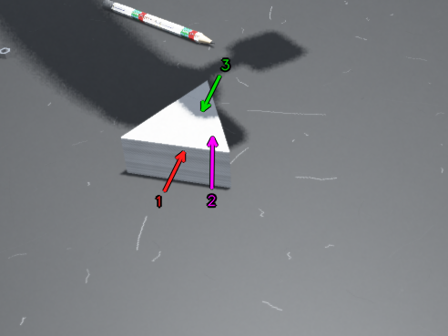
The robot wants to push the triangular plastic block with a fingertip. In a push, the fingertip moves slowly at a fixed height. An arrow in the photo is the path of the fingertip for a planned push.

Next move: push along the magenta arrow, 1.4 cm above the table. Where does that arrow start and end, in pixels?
From (211, 187) to (212, 138)

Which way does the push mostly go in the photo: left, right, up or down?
up

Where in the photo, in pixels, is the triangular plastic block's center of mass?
(187, 139)

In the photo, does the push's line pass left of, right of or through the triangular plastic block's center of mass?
Right of it

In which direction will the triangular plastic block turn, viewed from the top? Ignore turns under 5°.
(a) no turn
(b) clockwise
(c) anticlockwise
c
